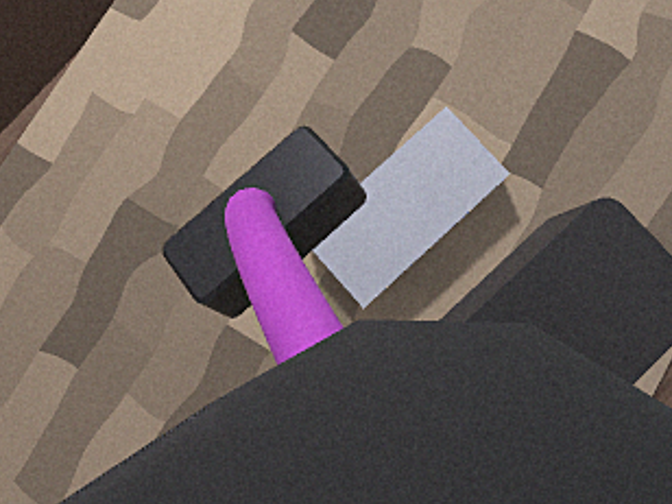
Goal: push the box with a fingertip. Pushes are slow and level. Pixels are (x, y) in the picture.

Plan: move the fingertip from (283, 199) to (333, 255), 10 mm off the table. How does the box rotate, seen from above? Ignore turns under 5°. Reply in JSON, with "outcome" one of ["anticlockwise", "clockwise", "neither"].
{"outcome": "anticlockwise"}
